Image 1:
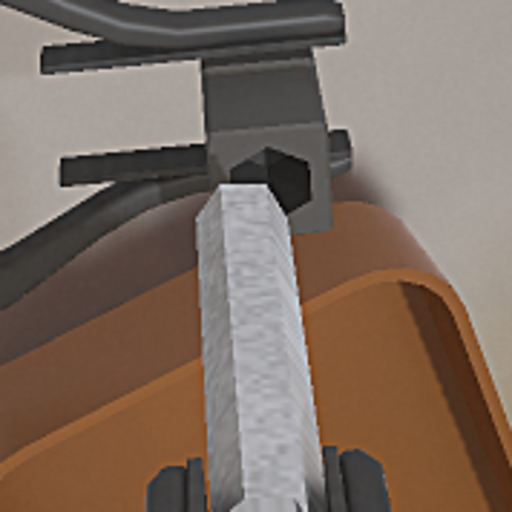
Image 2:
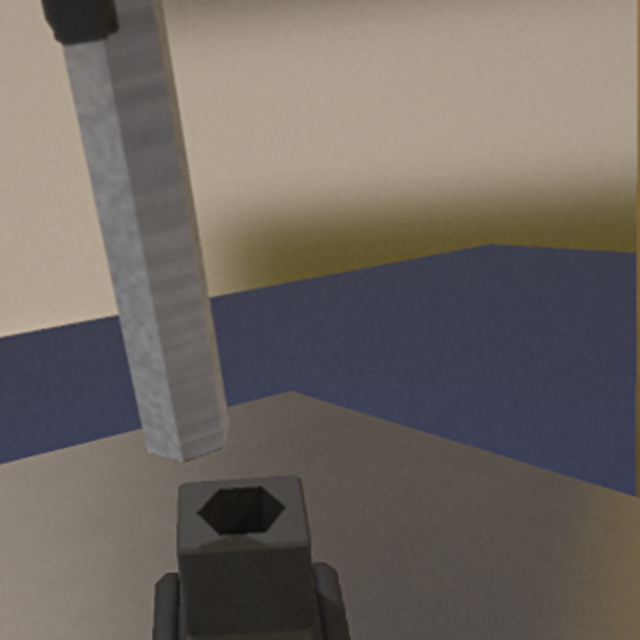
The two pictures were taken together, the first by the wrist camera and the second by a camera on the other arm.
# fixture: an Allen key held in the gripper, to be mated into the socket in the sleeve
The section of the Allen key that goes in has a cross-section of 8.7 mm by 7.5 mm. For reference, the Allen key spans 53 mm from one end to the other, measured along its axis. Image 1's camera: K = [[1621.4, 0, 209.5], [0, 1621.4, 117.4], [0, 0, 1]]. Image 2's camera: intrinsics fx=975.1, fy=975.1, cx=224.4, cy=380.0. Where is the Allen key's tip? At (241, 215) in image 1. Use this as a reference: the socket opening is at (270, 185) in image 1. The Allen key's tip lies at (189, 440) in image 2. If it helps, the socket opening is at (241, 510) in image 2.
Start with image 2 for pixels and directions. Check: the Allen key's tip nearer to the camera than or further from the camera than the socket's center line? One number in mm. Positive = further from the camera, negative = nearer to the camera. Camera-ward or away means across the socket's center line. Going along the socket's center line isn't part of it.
-3.2
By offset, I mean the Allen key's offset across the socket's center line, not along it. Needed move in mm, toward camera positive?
-3.2 mm
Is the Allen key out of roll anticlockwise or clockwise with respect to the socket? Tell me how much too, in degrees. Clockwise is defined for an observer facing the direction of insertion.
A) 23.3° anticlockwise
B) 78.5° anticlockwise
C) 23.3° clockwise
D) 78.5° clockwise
A
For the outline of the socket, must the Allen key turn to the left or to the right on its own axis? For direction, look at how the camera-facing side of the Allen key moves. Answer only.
Left
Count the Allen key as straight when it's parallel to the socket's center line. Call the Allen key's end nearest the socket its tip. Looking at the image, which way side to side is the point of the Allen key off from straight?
Right
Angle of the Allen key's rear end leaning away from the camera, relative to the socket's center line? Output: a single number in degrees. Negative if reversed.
0.0
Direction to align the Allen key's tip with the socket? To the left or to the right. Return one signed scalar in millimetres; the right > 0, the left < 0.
4.6
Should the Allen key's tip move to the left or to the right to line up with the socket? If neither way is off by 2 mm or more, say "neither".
Right
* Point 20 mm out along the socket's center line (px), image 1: (286, 307)
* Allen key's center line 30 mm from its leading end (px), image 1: (260, 413)
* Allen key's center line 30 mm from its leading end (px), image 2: (133, 137)
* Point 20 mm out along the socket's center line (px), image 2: (229, 341)
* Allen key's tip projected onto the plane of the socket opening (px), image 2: (198, 532)
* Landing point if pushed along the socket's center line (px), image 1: (235, 151)
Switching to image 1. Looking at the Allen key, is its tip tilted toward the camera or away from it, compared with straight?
away
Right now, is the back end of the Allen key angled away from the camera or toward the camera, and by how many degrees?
Toward the camera, 4.1 degrees
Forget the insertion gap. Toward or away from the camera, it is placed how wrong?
Too much toward the camera
